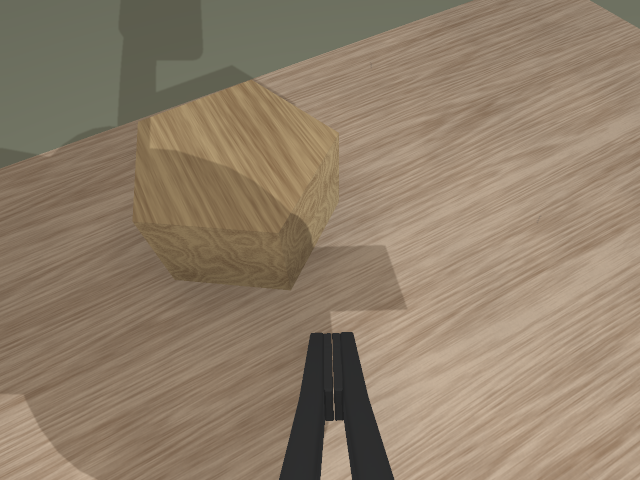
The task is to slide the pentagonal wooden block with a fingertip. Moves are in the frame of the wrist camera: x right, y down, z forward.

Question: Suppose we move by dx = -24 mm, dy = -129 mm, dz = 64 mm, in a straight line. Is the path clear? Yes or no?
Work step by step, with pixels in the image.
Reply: Path of the gripper's tip: (332, 346) to (276, 41)
Height above the table: 19 mm to 35 mm
After 36 mm, a finger hits the pentagonal wooden block at (294, 235).
Answer: No
